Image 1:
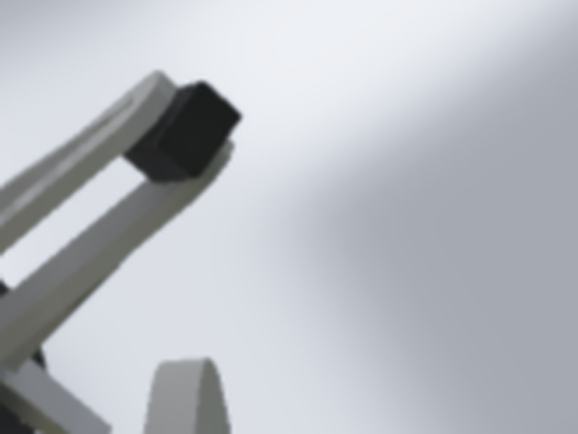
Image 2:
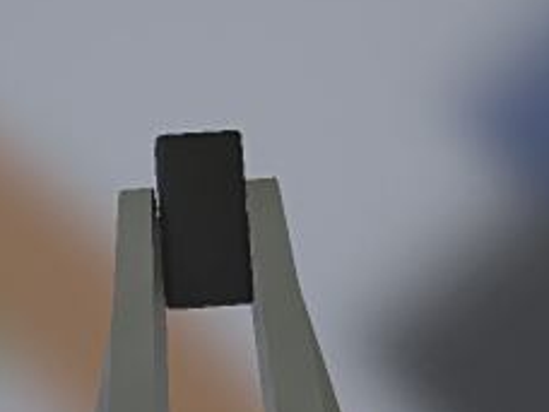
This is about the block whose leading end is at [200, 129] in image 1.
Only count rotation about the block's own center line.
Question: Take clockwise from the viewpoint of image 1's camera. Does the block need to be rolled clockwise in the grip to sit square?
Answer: Yes

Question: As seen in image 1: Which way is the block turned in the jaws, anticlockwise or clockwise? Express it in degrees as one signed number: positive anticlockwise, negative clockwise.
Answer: +3.6
